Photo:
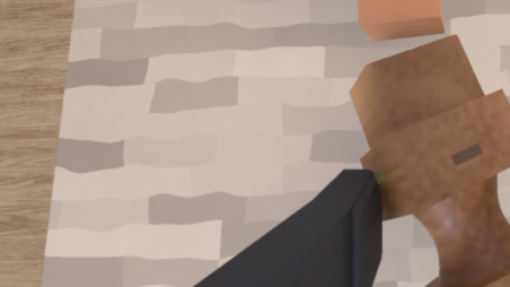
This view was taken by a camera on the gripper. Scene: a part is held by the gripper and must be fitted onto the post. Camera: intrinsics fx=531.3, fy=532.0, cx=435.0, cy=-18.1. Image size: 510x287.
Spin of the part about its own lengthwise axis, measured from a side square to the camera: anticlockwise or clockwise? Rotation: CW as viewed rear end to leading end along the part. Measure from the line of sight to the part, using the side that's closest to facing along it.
Clockwise

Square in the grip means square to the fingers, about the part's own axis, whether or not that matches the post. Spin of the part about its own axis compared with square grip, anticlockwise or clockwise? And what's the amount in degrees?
Clockwise, 23.1°
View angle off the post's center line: 77.0°
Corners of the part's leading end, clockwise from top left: (365, 64), (459, 32), (429, 63), (347, 93)
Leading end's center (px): (401, 63)

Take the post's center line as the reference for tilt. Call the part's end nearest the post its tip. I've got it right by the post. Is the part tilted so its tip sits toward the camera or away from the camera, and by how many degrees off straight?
Tip away from the camera, 2.1°

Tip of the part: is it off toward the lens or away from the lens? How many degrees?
Away from the lens, 2.1°

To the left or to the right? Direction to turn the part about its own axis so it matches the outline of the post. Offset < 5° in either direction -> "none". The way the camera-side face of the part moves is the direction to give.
Left

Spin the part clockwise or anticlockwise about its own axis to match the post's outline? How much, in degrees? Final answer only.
Anticlockwise, 23.2°
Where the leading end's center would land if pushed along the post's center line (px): (399, 42)
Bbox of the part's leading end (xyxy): [347, 32, 459, 93]
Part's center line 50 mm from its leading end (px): (488, 275)
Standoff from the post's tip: 5.4 mm
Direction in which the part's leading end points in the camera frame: [-0.40, -0.87, 0.30]
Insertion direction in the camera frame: [-0.10, -0.95, 0.30]
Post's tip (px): (404, 29)

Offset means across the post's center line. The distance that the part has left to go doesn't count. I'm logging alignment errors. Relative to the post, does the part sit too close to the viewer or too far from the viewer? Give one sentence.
It sits too far from the viewer.
